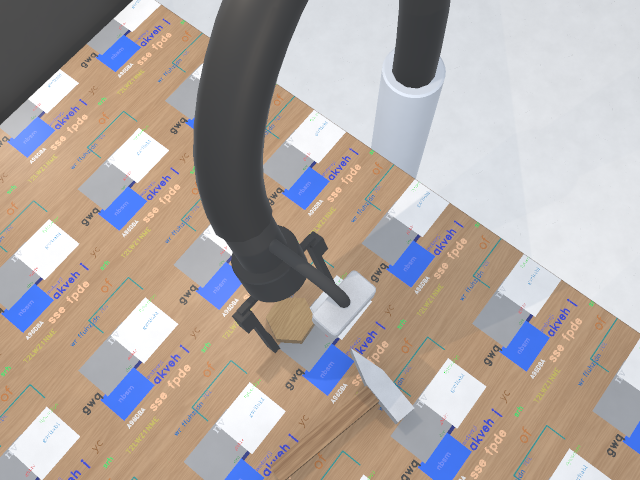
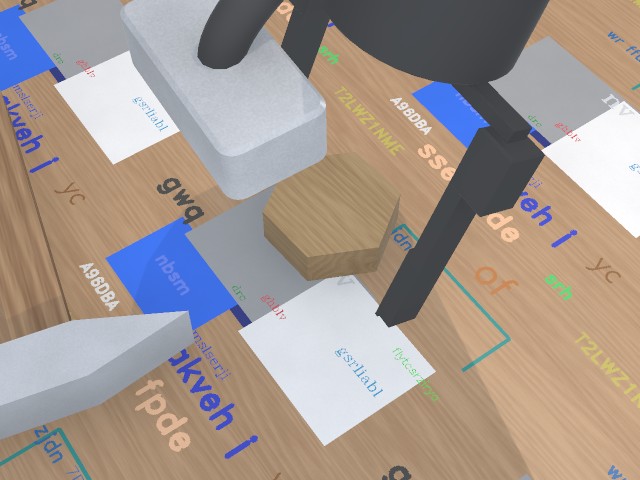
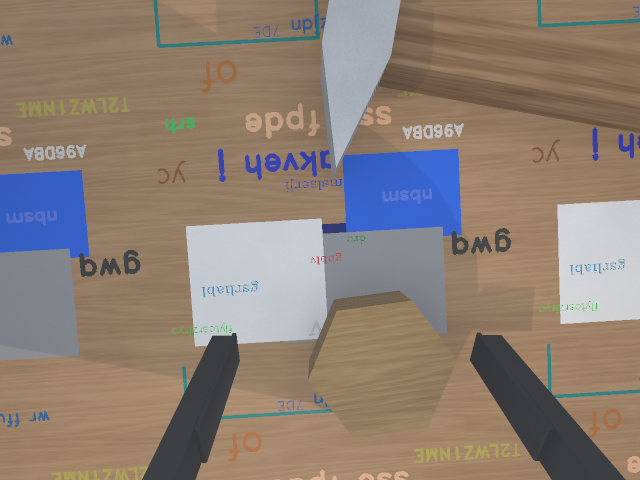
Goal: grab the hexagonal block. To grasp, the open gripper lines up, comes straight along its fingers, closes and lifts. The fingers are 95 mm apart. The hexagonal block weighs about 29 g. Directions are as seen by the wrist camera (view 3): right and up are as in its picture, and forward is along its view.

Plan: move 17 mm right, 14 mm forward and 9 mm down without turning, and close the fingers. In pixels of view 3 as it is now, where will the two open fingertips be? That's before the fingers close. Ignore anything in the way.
[285, 354] and [494, 354]

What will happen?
It's held firmly, and lifts cleanly.
